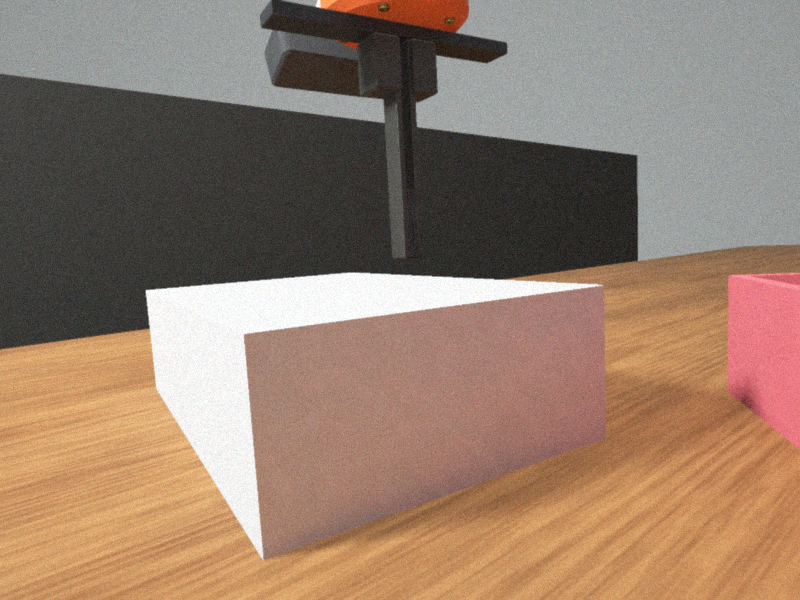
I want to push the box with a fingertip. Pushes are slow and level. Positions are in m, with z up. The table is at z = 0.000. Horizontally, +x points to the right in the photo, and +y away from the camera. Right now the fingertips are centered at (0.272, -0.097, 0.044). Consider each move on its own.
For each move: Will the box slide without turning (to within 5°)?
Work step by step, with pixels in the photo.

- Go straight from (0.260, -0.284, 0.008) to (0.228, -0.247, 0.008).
Center of mass: (328, 349)
Path: (361, 556) to (220, 461)
Looking along the push, its line passes 0.051 m left of the center of mass.
Pushing on the left turns it clockwise.
Answer: No.

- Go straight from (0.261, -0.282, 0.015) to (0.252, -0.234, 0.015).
Center of mass: (328, 349)
Path: (364, 502) to (339, 404)
The line of the push goes through the center of mass.
That leaves almost no lever to turn it.
Answer: Yes.

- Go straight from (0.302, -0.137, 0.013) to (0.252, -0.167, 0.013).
Center of mass: (328, 349)
Path: (485, 333) to (359, 355)
Looking along the push, its line passes 0.014 m right of the center of mass.
Pushing on the right turns it counterclockwise.
Answer: No.

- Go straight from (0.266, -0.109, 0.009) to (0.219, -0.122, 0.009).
Center of mass: (328, 349)
Path: (401, 334) to (294, 344)
Looking along the push, its line passes 0.070 m right of the center of mass.
Pushing on the right turns it counterclockwise.
Answer: No.

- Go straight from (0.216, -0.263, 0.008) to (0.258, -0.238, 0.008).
Center of mass: (328, 349)
Path: (125, 500) to (363, 437)
Looking along the push, its line passes 0.051 m right of the center of mass.
Pushing on the right turns it counterclockwise.
Answer: No.

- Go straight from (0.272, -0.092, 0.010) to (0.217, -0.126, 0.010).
Center of mass: (328, 349)
Path: (412, 325) to (286, 344)
Looking along the push, its line passes 0.067 m right of the center of mass.
Pushing on the right turns it counterclockwise.
Answer: No.

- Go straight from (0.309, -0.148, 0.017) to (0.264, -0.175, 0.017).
Center of mass: (328, 349)
Path: (509, 325) to (393, 345)
The line of the push goes through the center of mass.
That leaves almost no lever to turn it.
Answer: Yes.

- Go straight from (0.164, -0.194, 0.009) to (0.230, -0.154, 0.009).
Center of mass: (328, 349)
Path: (69, 399) to (306, 359)
Looking along the push, its line passes 0.036 m left of the center of mass.
Pushing on the left turns it clockwise.
Answer: No.
